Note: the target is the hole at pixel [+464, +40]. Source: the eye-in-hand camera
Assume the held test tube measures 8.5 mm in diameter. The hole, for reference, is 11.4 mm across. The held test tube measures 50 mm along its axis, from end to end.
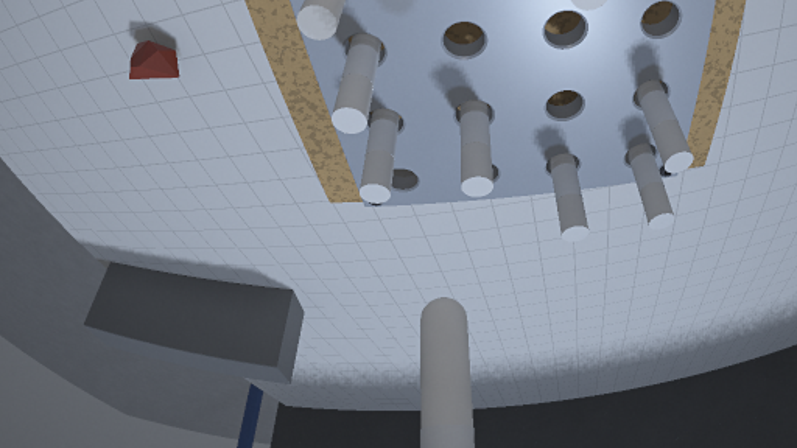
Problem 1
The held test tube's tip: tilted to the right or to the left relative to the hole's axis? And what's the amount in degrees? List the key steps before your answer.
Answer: Tip at (443, 299)
20 mm back along its center line: (446, 400)
If it were straight, that would be at (440, 400)
The difference has a component of 6.2 px to the right
At about 6.02 px/mm, that's 6.2 / 6.02 = 1.0 mm
Its tail end leans asin(1.0 / 20) = 3° that way, so its tip points to the left
Answer: Left, 3°
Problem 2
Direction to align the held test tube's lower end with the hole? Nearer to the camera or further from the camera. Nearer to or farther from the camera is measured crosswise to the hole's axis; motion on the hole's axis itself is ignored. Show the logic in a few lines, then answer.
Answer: Tip at (443, 299), hole at (464, 40)
Gap along the axis ≈ 70.0 mm
Pushed straight in, it lands at (447, 69)
Its miss has a component of 28.0 px further from the camera
Scale that way ≈ 2.93 px/mm
Offset = 28.0 / 2.93 = 9.6 mm
Answer: Nearer
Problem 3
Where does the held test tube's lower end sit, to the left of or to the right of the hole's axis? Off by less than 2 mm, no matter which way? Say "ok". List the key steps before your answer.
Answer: Tip at (443, 299), hole at (464, 40)
Gap along the axis ≈ 70.0 mm
Pushed straight in, it lands at (447, 69)
Its miss has a component of 17.4 px to the left
Scale that way ≈ 3.64 px/mm
Offset = 17.4 / 3.64 = 4.8 mm
Answer: Left
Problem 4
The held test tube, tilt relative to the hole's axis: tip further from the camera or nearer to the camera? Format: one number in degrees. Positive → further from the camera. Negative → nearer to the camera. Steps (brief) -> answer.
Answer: Tip at (443, 299)
20 mm back along its center line: (446, 400)
If it were straight, that would be at (440, 400)
The difference has a component of 0.6 px further from the camera
At about 1.5 px/mm, that's 0.6 / 1.5 = 0.4 mm
Its tail end leans asin(0.4 / 20) = 1° that way, so its tip points nearer to the camera
Answer: -1
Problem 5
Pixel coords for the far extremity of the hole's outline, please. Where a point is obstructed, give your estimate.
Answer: (464, 57)
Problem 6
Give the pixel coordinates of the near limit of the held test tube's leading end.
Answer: (443, 295)
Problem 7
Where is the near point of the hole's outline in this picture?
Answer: (464, 23)
